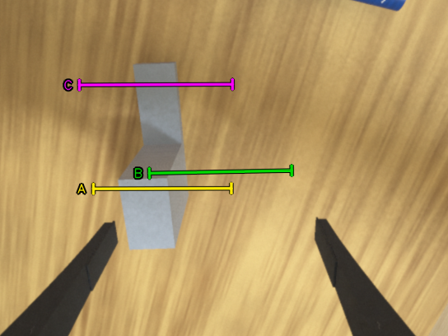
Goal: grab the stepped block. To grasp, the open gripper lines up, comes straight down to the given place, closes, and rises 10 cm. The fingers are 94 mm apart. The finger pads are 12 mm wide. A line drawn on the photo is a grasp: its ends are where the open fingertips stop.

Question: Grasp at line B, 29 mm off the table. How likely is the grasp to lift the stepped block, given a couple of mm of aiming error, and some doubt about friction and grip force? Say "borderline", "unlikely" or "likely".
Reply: unlikely
